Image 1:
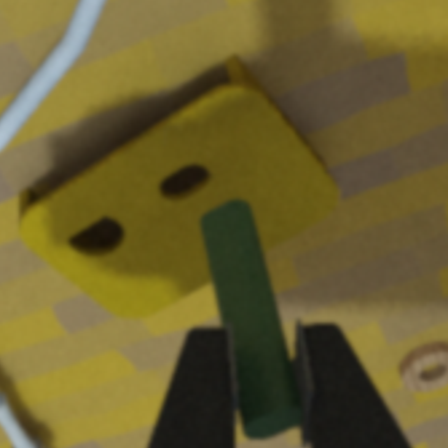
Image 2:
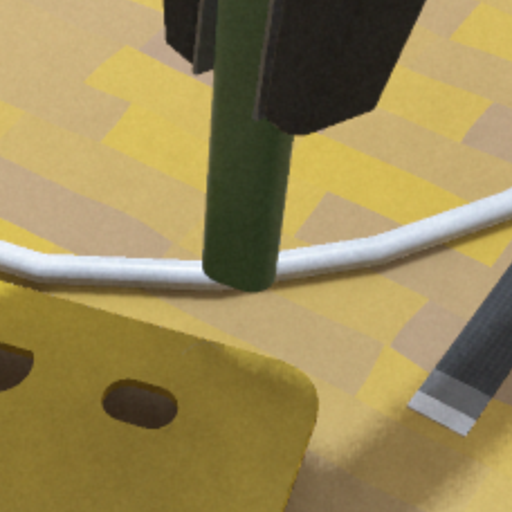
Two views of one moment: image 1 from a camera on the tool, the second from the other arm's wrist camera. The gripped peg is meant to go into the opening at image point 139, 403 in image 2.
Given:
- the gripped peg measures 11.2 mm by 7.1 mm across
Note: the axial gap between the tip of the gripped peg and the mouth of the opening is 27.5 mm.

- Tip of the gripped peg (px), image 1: [225, 216]
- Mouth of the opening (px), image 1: [184, 182]
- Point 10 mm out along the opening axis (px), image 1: [190, 211]
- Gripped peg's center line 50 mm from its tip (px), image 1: [272, 418]
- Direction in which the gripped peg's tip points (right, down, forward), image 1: [-0.12, -0.69, 0.72]
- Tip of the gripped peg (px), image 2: [238, 270]
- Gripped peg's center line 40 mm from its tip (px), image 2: [259, 53]
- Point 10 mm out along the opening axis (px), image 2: [139, 366]
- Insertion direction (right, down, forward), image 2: [0.02, 0.57, 0.82]
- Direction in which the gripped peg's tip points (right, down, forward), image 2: [0.02, 0.57, 0.82]
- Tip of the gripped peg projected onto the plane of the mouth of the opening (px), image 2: [228, 381]
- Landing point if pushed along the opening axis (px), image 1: [205, 132]

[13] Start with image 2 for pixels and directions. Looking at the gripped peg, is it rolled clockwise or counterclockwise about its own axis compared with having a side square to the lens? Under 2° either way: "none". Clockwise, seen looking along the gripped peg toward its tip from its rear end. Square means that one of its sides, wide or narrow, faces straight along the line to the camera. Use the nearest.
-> Clockwise

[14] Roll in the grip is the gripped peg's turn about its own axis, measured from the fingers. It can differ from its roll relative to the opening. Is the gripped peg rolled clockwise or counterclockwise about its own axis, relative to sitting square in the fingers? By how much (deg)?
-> Counterclockwise, 30°

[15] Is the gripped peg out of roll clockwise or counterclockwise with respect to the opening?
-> Clockwise

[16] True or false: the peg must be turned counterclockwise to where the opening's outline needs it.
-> True

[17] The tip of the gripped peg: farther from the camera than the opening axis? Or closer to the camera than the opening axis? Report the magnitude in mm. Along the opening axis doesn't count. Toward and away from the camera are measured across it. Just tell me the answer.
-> Farther, 5 mm
